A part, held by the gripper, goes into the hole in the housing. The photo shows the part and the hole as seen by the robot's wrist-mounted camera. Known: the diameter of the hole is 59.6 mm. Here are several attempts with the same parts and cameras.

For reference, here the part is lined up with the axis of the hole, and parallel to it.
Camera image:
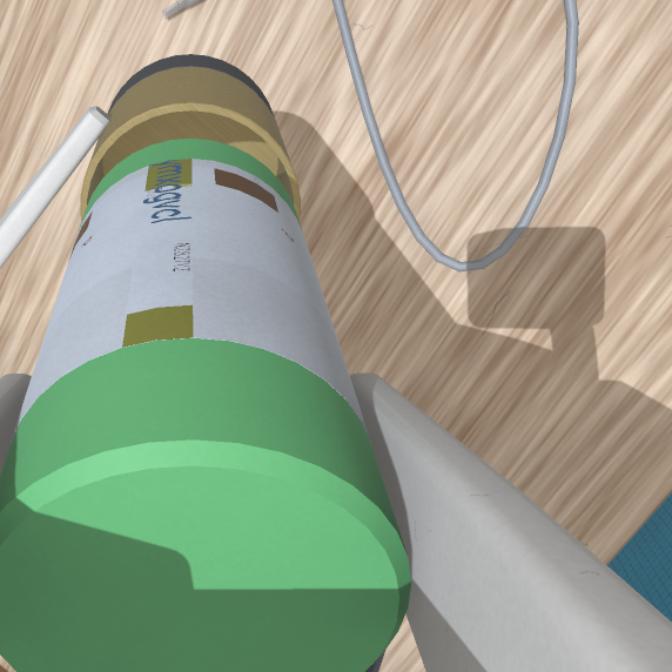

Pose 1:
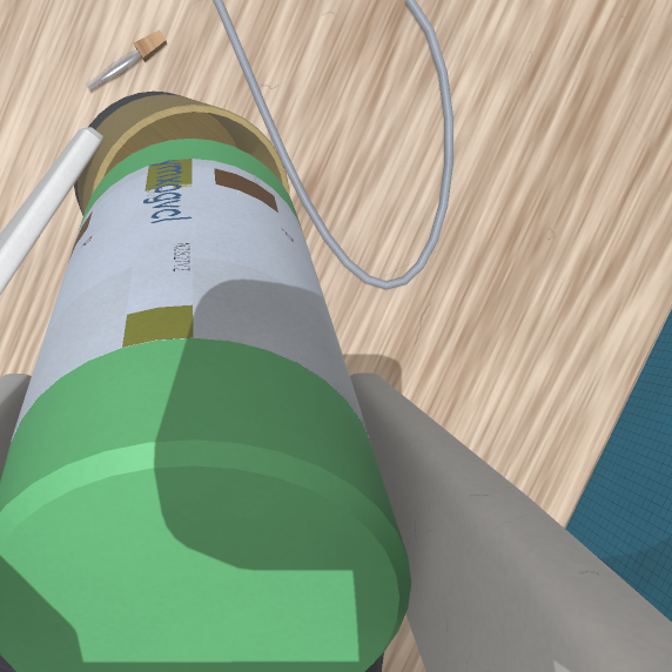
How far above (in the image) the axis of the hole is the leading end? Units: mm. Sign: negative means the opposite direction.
-0.8
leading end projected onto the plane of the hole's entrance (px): (166, 216)
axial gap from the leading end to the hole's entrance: 32.4 mm

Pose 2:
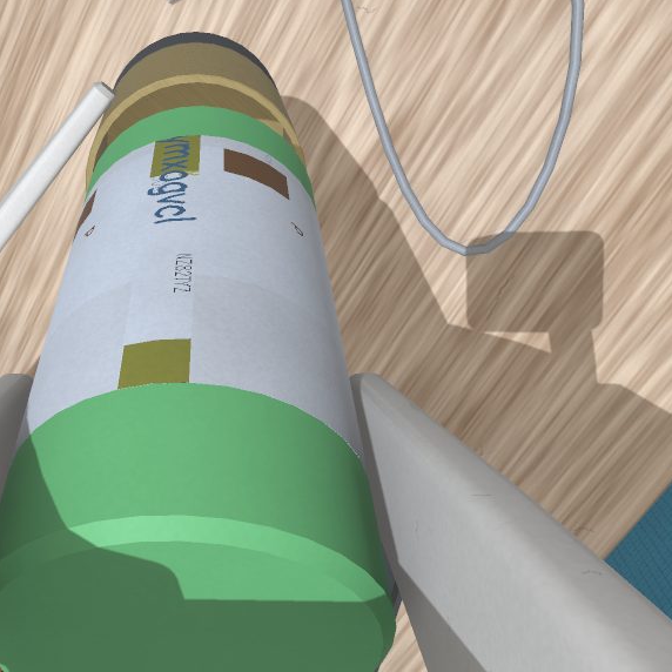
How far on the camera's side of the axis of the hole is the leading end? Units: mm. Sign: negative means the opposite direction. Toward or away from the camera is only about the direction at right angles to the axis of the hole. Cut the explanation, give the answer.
3.1
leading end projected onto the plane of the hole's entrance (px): (199, 179)
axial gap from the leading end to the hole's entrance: 23.1 mm

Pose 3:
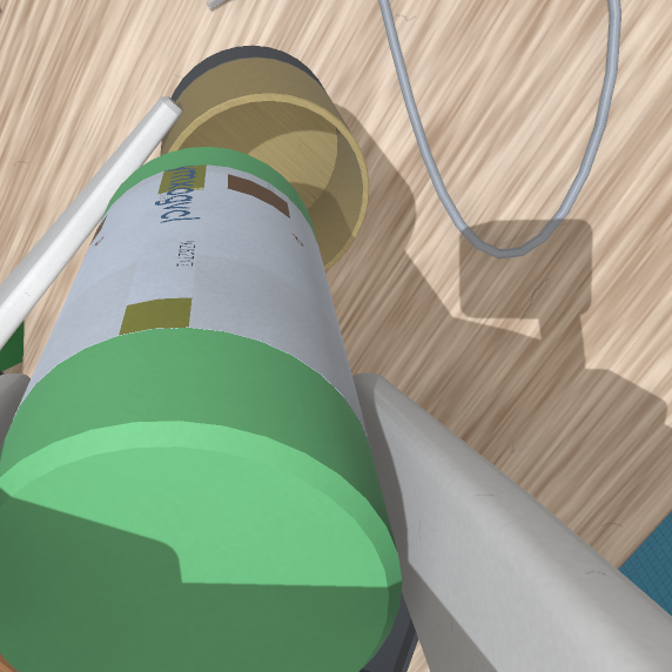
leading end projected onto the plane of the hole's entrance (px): (204, 210)
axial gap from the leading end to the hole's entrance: 27.8 mm

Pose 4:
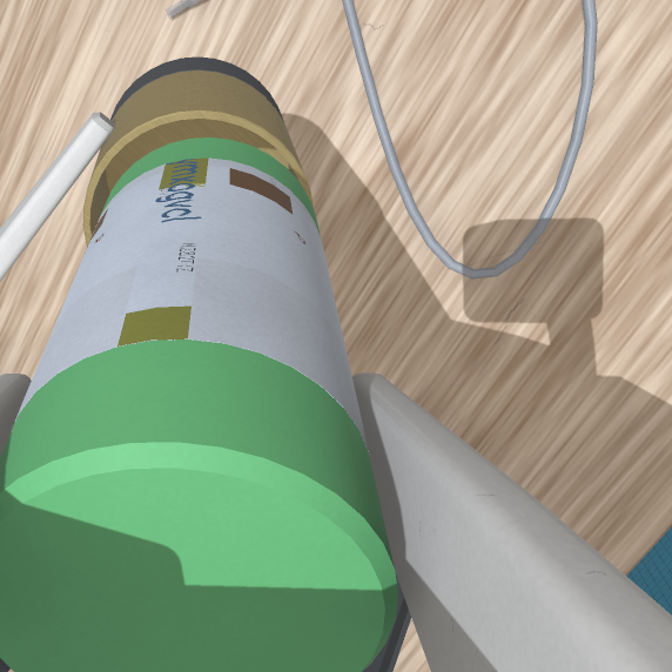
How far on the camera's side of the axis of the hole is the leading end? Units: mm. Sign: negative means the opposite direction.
-0.6
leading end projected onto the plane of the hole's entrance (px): (207, 229)
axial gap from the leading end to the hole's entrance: 8.7 mm

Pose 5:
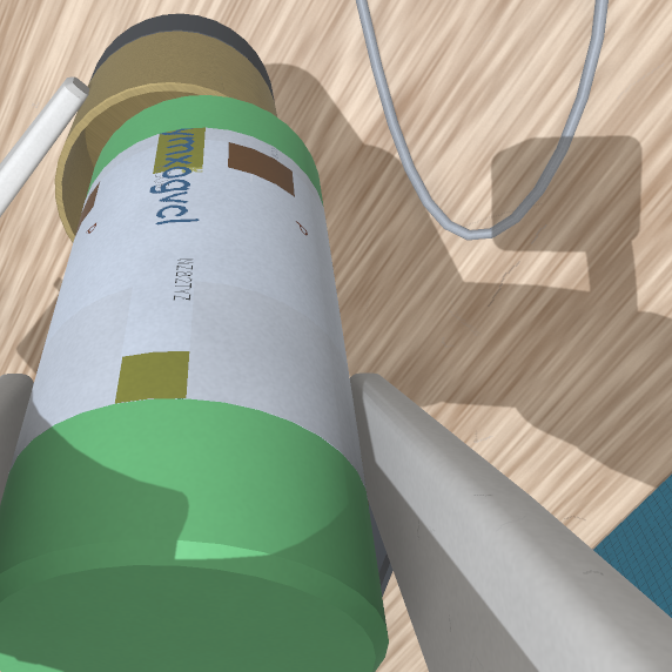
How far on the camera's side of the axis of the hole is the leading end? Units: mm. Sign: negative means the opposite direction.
6.3
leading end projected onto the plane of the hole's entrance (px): (205, 181)
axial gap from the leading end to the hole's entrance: 10.3 mm

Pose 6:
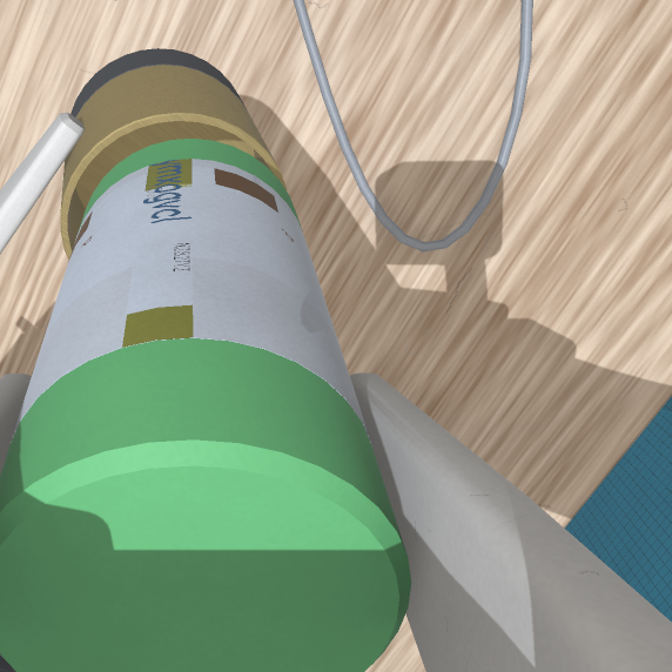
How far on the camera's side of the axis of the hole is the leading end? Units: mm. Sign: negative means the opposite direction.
-0.6
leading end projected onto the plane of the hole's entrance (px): (186, 227)
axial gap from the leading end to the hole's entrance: 9.4 mm

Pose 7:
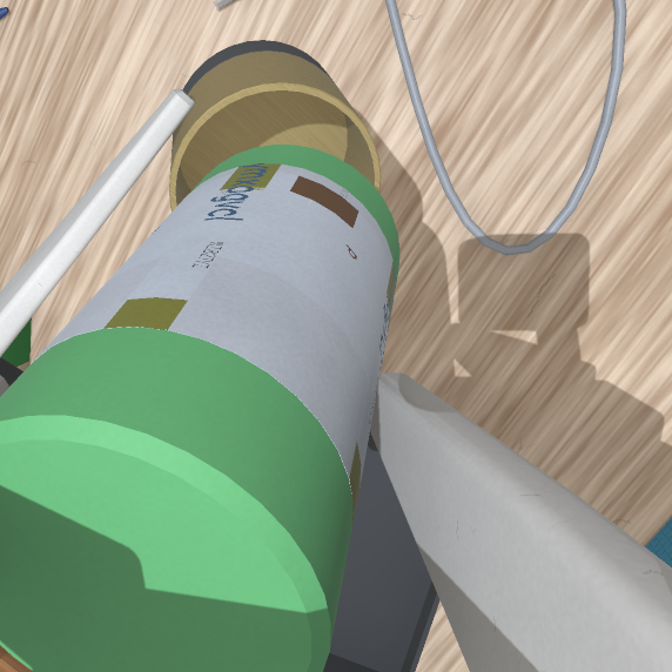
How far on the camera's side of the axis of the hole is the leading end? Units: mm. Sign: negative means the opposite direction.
-3.0
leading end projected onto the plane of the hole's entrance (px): (273, 202)
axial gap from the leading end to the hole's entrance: 34.0 mm
